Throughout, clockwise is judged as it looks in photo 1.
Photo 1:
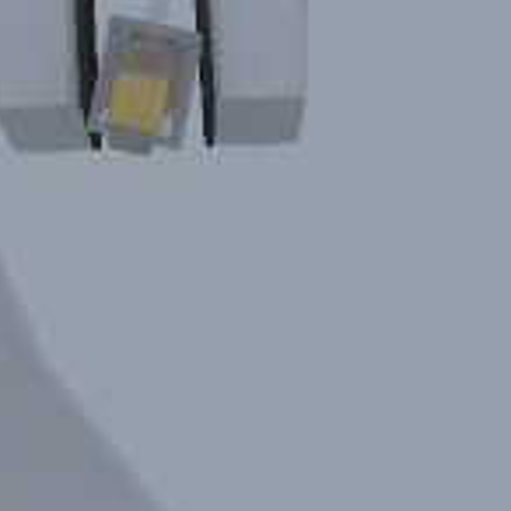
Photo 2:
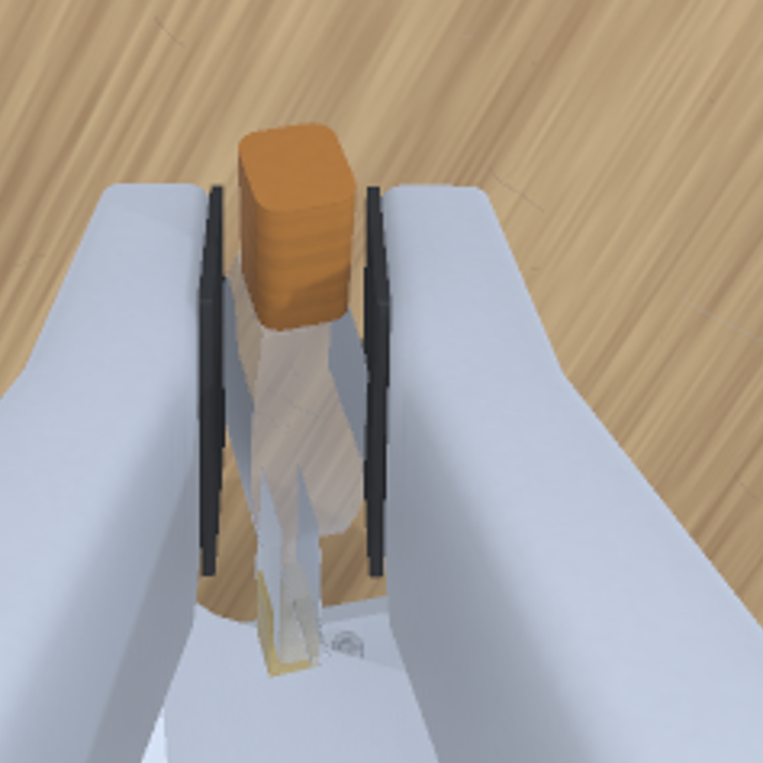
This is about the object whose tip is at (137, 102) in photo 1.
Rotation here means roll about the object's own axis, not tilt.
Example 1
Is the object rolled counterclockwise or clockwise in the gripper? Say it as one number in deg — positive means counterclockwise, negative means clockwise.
-15
